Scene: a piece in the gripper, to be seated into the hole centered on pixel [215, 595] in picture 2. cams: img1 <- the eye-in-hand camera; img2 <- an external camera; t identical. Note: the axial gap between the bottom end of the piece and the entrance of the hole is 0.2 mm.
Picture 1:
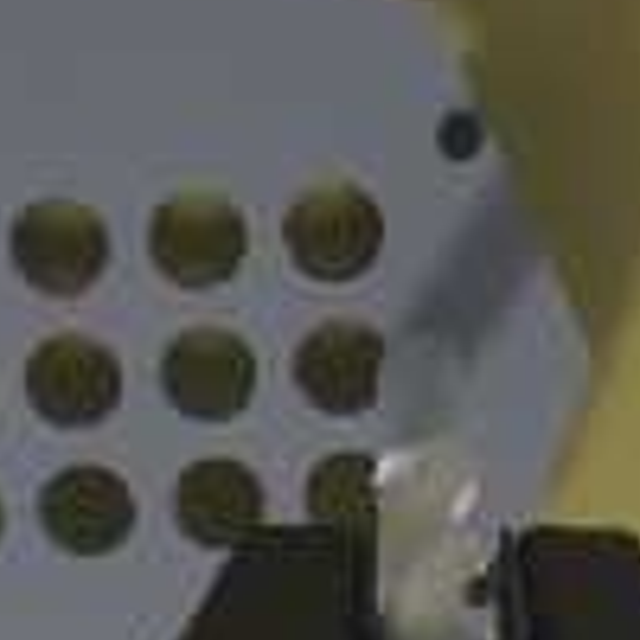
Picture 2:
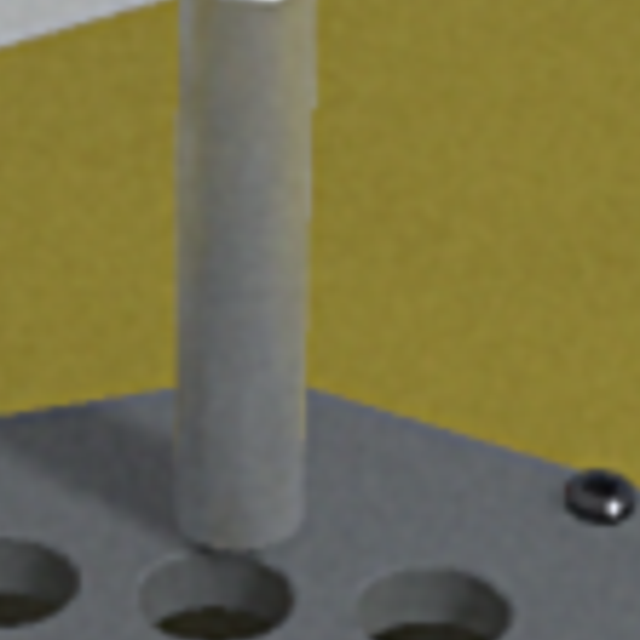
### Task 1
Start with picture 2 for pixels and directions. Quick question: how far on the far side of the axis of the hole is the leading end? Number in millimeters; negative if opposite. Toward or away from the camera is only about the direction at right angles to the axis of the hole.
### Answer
9.2
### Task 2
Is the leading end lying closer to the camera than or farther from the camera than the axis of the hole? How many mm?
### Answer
farther, 9.2 mm
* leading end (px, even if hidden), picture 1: (420, 369)
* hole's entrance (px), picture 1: (343, 366)
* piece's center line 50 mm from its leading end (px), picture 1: (426, 480)
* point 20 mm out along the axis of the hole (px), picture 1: (338, 405)
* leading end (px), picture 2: (237, 523)
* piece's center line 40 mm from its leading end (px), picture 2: (245, 81)
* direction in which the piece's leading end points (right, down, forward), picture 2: [-0.02, 0.87, 0.50]
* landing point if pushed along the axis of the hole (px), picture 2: (237, 524)
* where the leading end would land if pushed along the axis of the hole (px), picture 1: (420, 369)
